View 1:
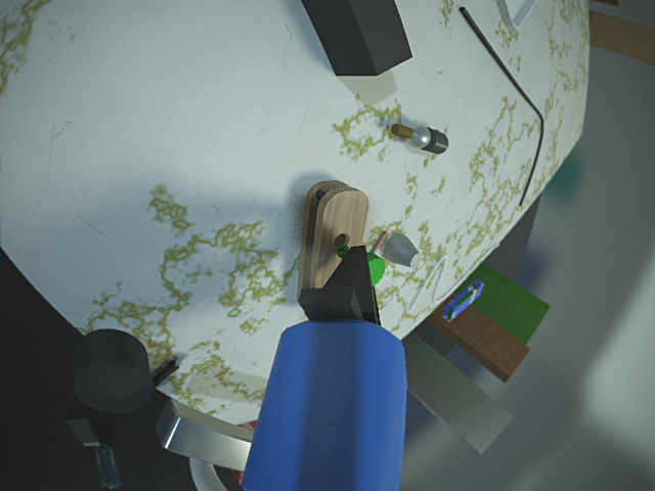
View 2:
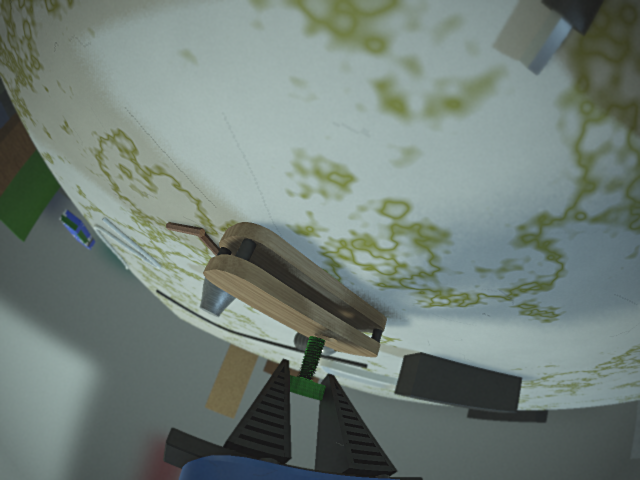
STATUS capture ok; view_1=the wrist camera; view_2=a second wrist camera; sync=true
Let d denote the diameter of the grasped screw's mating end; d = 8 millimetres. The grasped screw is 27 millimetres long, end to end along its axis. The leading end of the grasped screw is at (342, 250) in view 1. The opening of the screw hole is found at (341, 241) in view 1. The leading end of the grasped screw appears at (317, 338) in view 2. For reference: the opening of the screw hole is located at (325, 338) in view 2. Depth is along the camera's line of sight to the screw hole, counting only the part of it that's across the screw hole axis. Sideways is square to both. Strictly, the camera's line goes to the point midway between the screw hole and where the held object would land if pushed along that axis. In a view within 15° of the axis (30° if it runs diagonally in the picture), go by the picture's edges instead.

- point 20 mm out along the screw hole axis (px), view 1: (364, 258)
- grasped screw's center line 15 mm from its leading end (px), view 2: (307, 370)
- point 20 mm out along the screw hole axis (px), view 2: (311, 378)
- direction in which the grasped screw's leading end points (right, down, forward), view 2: [0.28, -0.82, 0.51]
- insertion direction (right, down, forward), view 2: [0.32, -0.82, 0.48]
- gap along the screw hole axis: 2.2 mm
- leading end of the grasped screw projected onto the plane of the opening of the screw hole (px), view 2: (319, 334)
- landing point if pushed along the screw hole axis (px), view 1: (340, 248)
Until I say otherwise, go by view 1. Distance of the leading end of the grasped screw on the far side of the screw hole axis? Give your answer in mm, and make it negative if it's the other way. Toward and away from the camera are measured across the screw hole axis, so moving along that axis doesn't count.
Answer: 2.9
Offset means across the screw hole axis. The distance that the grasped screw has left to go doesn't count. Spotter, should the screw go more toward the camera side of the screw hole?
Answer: Yes
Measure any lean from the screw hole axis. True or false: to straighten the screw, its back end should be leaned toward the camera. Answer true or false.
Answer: false
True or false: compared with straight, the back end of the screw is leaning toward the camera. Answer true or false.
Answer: true
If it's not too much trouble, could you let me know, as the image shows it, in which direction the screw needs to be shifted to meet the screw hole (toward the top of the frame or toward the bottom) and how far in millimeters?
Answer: Toward the top of the frame, 3.8 mm
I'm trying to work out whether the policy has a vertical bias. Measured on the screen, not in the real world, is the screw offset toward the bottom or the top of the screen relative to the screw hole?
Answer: Bottom
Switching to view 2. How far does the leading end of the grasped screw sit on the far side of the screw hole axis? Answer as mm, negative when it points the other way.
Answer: -3.3
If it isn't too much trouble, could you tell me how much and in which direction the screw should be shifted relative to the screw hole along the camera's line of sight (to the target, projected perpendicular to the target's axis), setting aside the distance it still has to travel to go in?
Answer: 3.3 mm away from the camera
